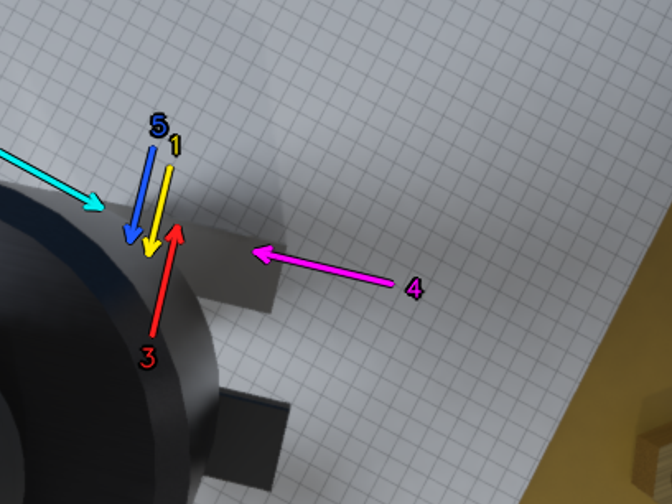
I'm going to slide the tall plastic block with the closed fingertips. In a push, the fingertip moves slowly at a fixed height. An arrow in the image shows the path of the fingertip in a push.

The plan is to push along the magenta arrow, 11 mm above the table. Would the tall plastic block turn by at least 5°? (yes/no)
no
